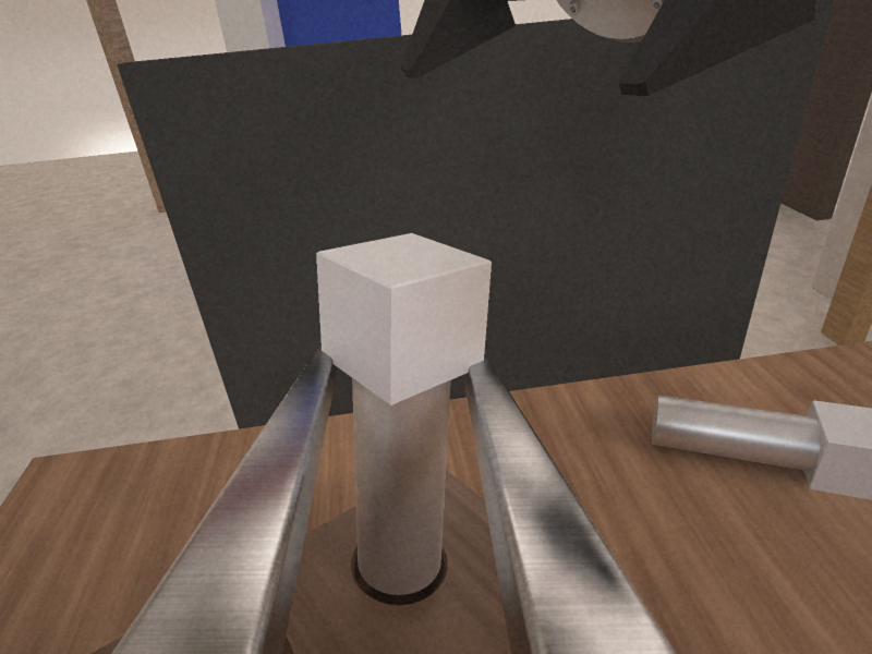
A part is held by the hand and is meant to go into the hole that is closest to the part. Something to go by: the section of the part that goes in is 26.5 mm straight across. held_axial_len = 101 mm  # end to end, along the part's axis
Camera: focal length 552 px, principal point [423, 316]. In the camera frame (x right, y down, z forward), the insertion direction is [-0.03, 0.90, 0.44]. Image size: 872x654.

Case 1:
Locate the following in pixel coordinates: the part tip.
[399, 558]
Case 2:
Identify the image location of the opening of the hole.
[399, 561]
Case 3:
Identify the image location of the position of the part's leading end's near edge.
[399, 594]
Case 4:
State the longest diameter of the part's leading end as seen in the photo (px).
83
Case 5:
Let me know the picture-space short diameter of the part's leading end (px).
67
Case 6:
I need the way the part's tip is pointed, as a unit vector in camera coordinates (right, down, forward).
[-0.03, 0.91, 0.41]
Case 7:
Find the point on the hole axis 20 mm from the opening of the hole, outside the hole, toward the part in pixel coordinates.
[399, 516]
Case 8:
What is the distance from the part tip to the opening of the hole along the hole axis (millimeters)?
5.6
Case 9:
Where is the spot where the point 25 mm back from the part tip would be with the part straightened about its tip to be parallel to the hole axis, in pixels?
[400, 499]
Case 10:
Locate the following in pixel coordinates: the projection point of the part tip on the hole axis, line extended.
[399, 549]
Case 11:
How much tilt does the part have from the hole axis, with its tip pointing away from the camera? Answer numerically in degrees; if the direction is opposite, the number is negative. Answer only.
-2
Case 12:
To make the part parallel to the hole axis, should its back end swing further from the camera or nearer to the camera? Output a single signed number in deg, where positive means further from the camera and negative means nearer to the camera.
-2
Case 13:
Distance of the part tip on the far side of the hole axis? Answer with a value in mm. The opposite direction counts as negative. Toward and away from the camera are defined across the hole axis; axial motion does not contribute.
-3.7
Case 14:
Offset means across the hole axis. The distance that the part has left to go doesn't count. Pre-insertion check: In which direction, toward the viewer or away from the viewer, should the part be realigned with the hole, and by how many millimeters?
Away from the viewer, 3.7 mm
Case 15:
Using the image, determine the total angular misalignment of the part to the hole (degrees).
2
